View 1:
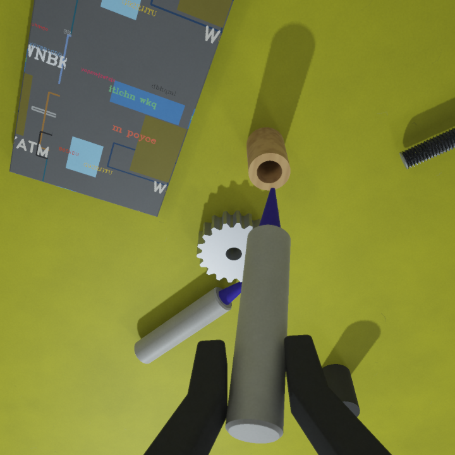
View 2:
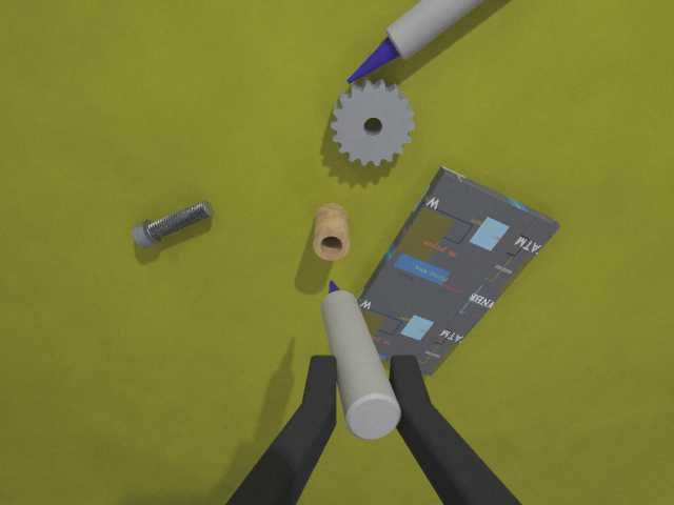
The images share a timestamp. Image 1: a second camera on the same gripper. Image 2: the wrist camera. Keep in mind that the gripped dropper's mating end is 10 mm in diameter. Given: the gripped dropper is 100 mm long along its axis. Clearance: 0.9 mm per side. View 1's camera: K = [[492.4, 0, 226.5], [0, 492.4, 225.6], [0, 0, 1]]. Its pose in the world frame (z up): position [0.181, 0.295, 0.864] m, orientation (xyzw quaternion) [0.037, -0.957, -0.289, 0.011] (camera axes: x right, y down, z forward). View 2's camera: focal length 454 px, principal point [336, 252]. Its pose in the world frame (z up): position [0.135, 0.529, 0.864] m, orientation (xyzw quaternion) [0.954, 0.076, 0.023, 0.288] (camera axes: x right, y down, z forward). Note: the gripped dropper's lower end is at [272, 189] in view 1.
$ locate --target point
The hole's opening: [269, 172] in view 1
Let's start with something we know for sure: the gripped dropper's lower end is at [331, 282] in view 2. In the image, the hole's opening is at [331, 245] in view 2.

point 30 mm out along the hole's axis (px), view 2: [330, 279]
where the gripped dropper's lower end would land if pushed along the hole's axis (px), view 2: [331, 253]
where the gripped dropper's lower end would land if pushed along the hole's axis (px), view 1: [268, 162]
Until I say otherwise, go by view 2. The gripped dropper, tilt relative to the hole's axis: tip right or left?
left
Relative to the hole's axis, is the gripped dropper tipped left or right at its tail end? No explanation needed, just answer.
right
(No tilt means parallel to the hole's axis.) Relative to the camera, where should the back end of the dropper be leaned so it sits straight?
Away from the camera
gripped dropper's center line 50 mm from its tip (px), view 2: [347, 333]
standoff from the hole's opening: 25.5 mm
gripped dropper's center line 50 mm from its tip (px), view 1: [265, 288]
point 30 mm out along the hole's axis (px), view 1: [274, 205]
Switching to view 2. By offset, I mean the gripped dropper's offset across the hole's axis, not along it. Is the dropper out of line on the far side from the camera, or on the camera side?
On the far side from the camera, 5.2 mm.
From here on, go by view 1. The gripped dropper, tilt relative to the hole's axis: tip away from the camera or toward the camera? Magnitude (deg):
toward, 13 degrees
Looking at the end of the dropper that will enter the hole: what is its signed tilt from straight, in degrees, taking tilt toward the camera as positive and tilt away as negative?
13°
